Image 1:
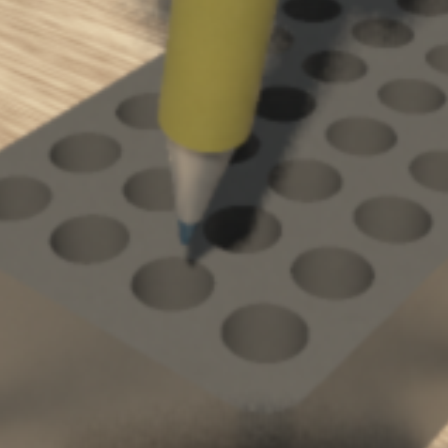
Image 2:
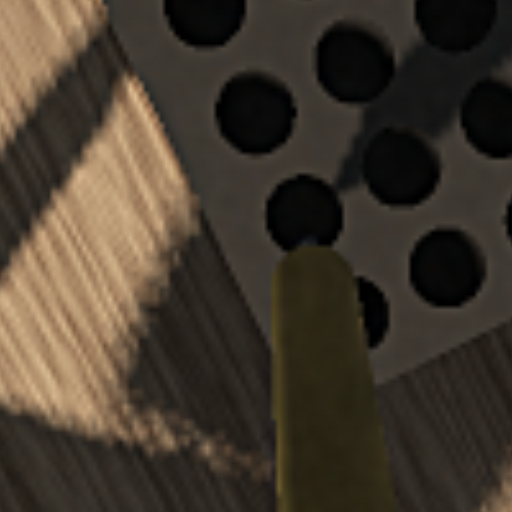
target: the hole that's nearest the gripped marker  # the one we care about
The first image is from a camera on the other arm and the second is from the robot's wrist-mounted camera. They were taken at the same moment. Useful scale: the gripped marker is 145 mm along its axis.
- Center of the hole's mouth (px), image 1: (173, 283)
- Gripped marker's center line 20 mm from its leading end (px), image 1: (201, 138)
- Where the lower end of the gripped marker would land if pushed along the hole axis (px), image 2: (307, 237)
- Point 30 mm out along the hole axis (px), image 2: (304, 221)
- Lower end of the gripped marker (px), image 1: (184, 242)
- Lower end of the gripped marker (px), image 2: (308, 240)

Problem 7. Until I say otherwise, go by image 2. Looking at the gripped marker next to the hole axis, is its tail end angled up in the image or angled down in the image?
Down

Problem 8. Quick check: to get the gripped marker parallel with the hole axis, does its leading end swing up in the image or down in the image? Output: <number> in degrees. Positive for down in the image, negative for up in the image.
+13
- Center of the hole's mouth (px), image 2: (304, 216)

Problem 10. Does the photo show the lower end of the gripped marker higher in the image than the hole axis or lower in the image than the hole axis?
Lower

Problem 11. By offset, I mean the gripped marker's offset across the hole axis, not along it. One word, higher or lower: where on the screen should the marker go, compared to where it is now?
higher
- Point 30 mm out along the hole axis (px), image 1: (169, 104)
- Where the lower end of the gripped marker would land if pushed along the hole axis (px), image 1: (185, 295)

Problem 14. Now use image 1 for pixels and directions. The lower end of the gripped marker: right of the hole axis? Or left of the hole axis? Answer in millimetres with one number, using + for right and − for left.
+1.7

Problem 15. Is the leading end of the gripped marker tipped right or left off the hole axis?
Left

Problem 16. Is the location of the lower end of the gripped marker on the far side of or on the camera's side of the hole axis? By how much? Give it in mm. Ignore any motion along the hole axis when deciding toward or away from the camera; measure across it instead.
2.7 mm to the camera's side

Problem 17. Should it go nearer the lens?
No

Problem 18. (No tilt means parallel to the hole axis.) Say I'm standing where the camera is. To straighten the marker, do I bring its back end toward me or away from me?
Away
